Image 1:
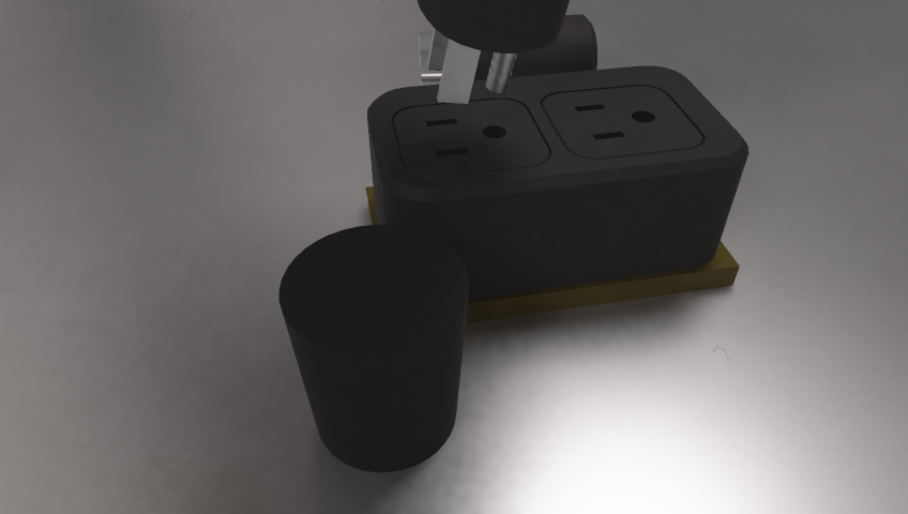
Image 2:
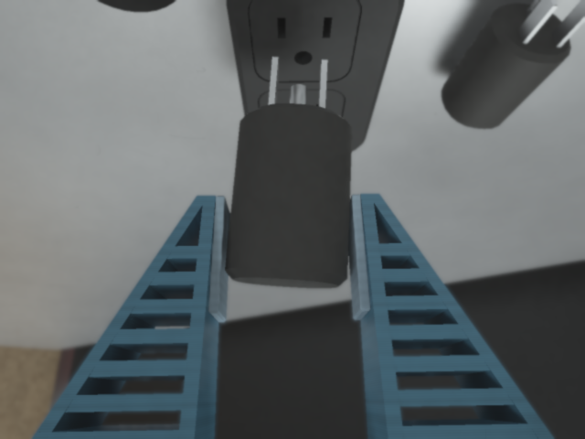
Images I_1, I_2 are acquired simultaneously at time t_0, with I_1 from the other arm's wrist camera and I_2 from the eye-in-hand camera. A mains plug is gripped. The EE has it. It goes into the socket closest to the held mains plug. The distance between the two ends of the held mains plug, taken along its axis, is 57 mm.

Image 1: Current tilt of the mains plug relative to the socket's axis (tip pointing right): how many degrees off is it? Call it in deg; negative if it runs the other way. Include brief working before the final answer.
Tip at x=469, y=87
10 mm back along its center line: x=479, y=44
If it were straight, that would be at x=470, y=42
The difference has a component of 9.2 px right
At about 4.93 px/mm, that's 9.2 / 4.93 = 1.9 mm
Its back end leans asin(1.9 / 10) = 11° that way, so its tip points left
Answer: -11
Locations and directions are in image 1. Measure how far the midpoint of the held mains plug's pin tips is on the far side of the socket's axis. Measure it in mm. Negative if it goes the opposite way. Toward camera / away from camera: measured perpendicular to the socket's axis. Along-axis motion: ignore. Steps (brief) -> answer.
Image 1: tip at x=469, y=87, socket at x=469, y=134
Image 2: tip at x=299, y=75, socket at x=303, y=42
Let g be the gap along the axis, d the offset away from image 1's camera, and s the offset to the right in image 1
s ≈ -0.1 mm
In image 1 it looks 9.9 mm out along the axis: 0.85 g + 0.52 d = 9.9
In image 2 it looks -1.5 mm across the axis (right is positive): 0.96 d - 0.28 s = -1.5
Solving: g = 12.6 mm, d = -1.6 mm
Answer: -1.6
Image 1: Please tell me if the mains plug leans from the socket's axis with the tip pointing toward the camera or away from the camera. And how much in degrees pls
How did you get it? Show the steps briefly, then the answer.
If it were straight, the mains plug would be seen about 62° from end-on
It's seen about 61° from end-on
Its back end leans 62 - 61 = 1° toward the camera, so its tip points away from the camera
Answer: away, 1 degree
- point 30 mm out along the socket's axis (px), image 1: x=472, y=3
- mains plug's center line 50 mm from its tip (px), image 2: x=287, y=254
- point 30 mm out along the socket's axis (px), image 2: x=306, y=128
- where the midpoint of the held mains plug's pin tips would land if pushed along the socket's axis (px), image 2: x=298, y=41
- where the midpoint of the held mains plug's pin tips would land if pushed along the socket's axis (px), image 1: x=468, y=138
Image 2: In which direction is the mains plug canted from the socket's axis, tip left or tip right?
right
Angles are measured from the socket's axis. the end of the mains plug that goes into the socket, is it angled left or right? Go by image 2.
right
